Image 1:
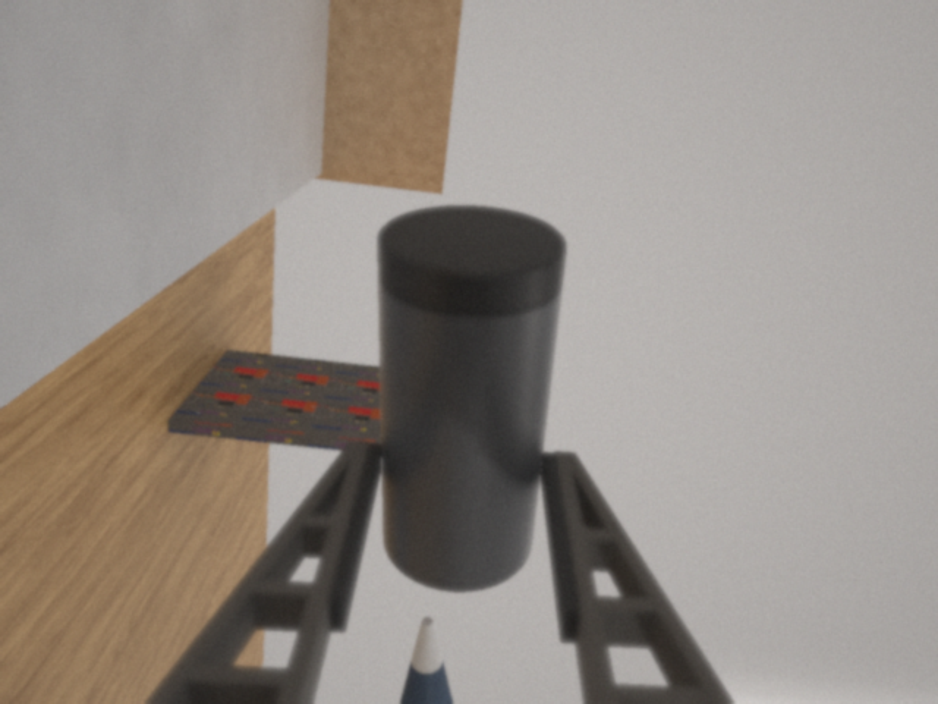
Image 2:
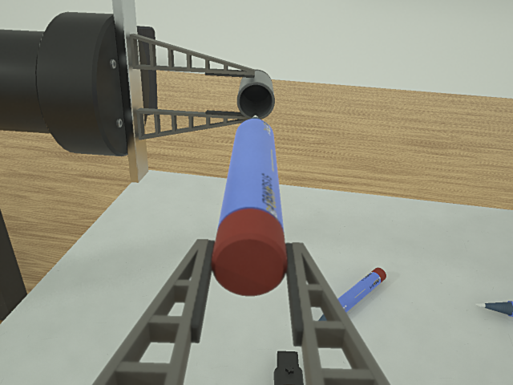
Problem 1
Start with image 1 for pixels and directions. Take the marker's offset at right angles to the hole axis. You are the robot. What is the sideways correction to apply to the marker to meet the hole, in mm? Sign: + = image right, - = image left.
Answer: +4 mm
